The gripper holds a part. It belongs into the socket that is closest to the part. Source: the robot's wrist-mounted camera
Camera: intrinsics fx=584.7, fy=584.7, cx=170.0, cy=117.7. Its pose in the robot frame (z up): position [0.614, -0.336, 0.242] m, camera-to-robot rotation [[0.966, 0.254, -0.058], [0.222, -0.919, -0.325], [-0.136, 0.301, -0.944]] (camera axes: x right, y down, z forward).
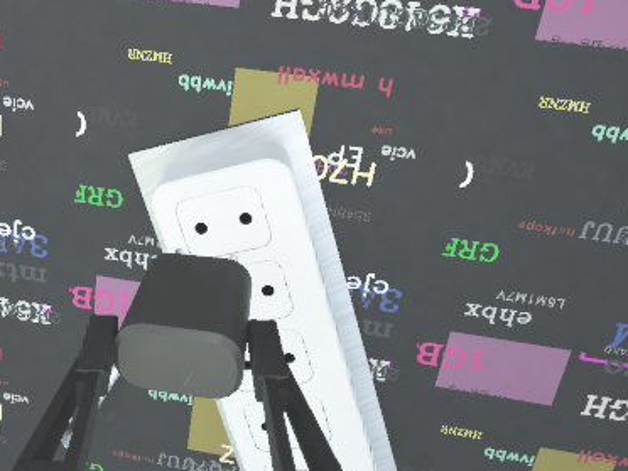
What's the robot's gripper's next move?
Swing the part's back end 3 degrees right and 4 degrees away from the camera, pivoting on its tip. Roll it 18 degrees counterclockwise, as seen from its back end. Move the part 5 mm right and 2 mm away from the camera. Then slide it straight in.
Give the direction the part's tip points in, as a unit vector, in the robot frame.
[0.06, -0.06, -1.00]
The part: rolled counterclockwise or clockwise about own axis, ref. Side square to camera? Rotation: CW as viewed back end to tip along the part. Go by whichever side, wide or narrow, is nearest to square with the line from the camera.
Counterclockwise
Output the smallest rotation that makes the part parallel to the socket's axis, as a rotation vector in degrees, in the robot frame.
[3, 4, 0]
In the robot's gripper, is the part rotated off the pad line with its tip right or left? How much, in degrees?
Right, 9 degrees
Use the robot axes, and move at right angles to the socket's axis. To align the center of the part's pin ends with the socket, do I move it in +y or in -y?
-y
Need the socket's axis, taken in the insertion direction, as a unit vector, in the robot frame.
[0.00, 0.00, -1.00]
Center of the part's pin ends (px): (206, 255)
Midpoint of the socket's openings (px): (223, 223)
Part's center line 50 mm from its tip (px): (183, 338)
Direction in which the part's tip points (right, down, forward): [0.18, -0.23, 0.96]
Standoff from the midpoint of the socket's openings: 31 mm
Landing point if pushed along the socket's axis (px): (212, 216)
